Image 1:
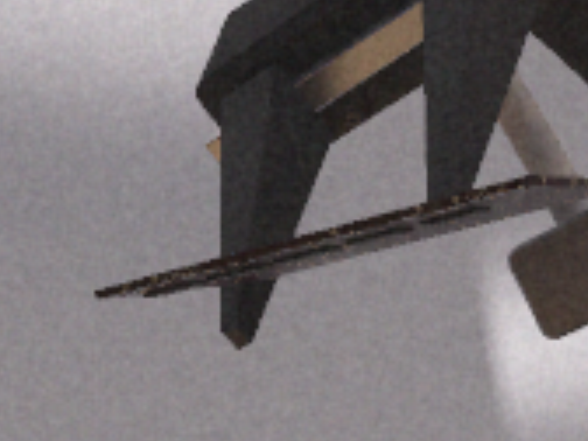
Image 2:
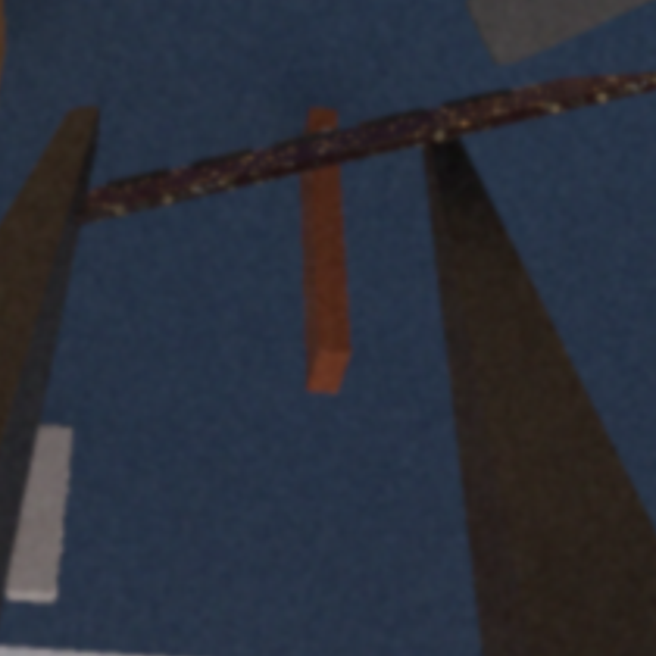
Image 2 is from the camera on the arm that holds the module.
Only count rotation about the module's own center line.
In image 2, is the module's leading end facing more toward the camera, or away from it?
Away
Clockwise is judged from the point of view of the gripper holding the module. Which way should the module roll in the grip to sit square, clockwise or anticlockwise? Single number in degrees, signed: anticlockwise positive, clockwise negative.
-16
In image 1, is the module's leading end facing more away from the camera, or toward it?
Toward
